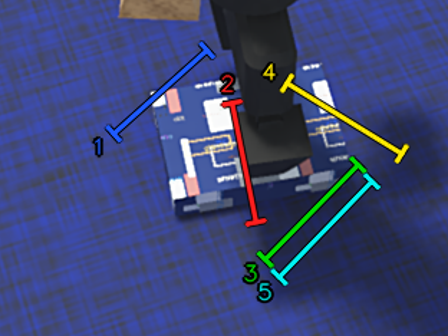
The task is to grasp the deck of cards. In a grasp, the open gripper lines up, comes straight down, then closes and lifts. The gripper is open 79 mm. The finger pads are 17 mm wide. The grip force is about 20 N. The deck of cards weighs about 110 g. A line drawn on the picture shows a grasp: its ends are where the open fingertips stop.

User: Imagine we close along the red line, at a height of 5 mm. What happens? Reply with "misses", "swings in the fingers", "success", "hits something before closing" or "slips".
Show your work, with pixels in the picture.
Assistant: Open fingertips: [232, 103] and [256, 222]
Way in: a finger hits the deck of cards at [220, 91].
Answer: hits something before closing
